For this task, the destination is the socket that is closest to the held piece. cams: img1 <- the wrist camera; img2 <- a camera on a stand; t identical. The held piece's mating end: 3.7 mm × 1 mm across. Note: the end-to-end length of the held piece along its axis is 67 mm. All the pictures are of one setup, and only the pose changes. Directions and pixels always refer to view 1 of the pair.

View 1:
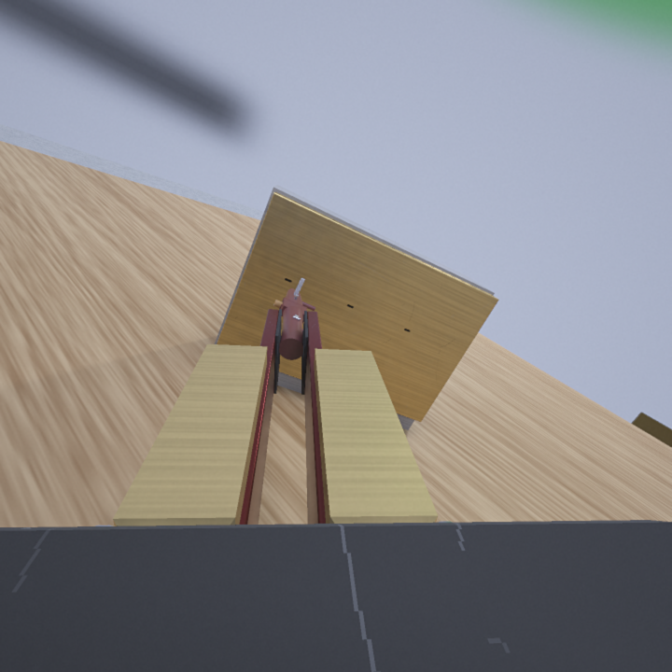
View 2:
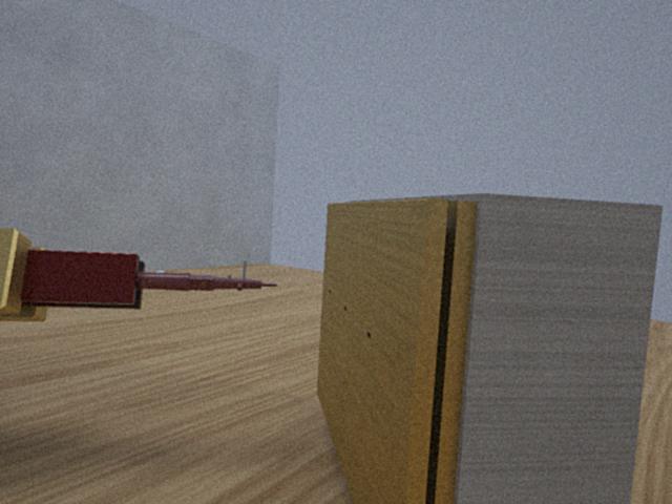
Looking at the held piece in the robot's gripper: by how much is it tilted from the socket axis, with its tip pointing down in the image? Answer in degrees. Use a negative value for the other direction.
0.0
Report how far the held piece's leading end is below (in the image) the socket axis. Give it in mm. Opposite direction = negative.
-1
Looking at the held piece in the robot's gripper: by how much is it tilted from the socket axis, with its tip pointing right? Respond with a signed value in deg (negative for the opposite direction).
0.0
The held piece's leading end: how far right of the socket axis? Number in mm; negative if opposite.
3
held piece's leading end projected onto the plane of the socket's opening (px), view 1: (294, 278)

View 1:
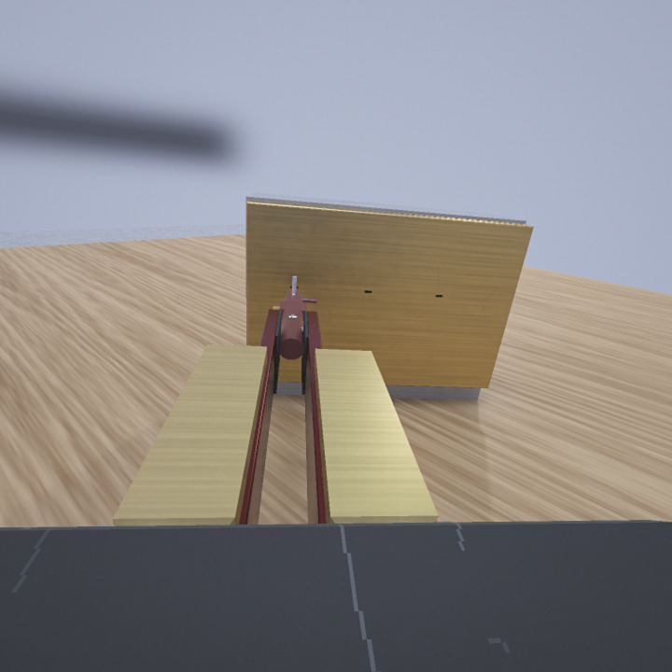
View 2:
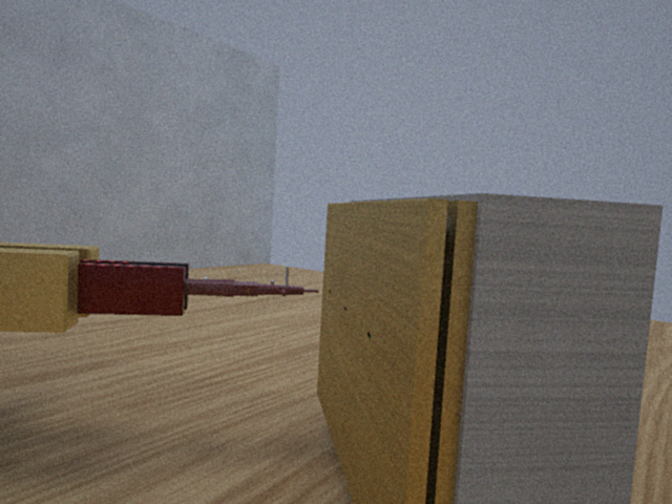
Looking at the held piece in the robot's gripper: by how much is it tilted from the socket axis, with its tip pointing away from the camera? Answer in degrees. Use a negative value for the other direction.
0.0
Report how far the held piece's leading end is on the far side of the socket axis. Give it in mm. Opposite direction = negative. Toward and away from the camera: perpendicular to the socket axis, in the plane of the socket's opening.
0
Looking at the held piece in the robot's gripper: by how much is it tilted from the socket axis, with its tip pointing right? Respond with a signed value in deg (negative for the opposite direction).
0.0
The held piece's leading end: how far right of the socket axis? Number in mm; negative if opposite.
0
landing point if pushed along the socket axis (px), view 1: (294, 287)

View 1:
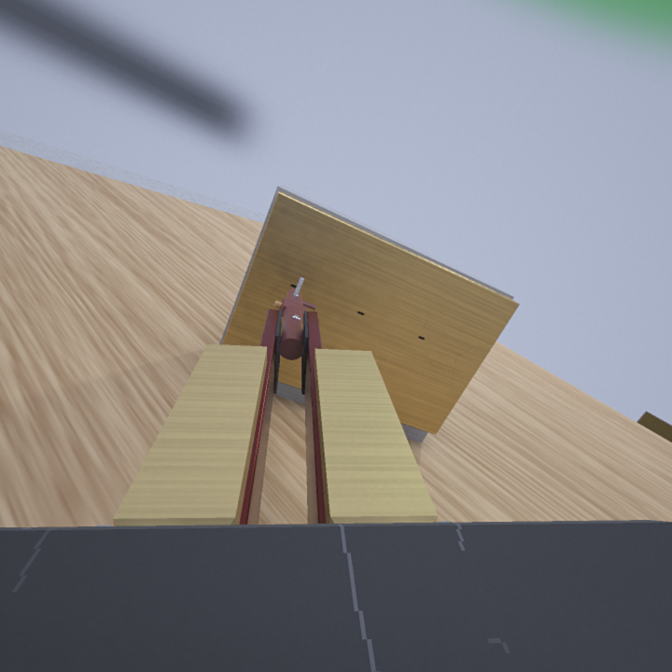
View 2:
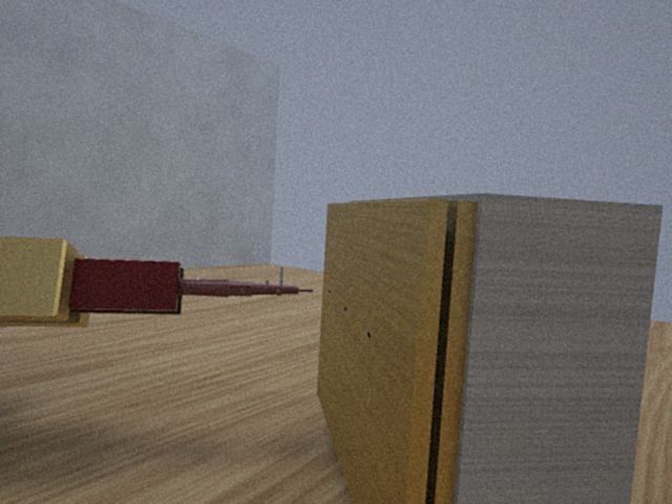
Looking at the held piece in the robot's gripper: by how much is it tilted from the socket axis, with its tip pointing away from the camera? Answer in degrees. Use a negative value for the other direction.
-0.3
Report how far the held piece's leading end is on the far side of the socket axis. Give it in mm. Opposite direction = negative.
0
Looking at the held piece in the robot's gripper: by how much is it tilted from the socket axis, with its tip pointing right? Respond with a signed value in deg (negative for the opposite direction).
0.2
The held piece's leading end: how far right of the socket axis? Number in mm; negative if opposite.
0
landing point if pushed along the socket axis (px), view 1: (294, 286)

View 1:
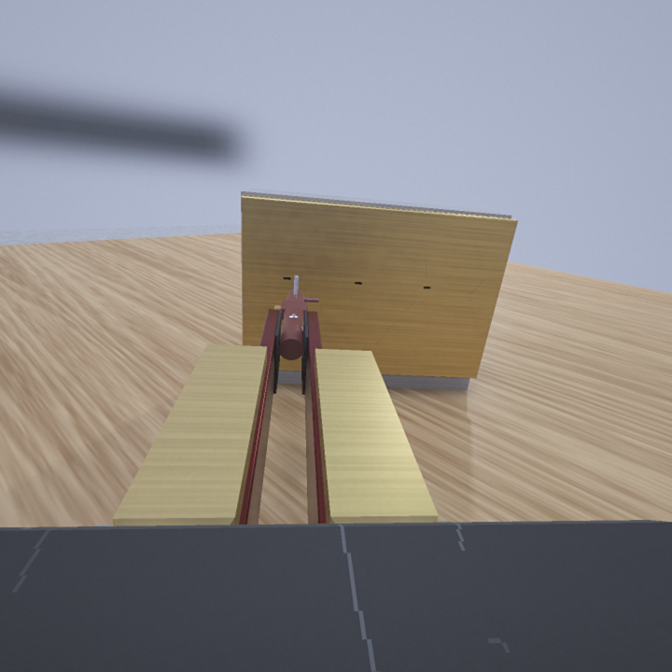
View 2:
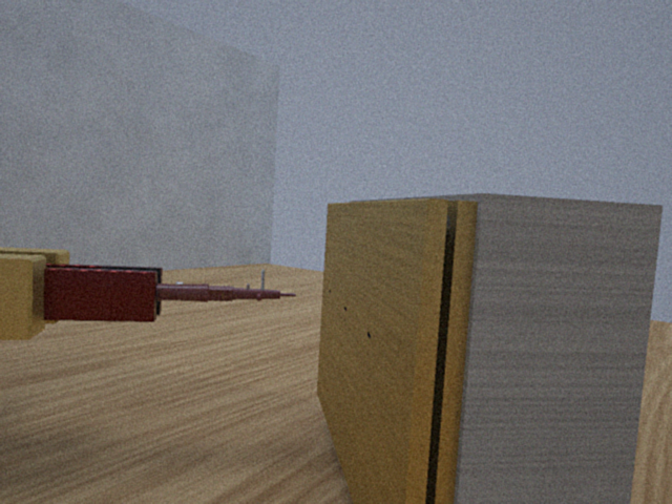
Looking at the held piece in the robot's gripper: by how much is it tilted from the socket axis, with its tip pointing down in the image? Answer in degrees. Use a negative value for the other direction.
-0.5
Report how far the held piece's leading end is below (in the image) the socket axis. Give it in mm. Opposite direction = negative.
2
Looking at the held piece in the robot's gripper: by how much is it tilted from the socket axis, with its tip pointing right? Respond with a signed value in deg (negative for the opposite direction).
0.2
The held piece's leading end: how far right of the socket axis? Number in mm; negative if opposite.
5
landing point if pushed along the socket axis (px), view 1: (296, 281)
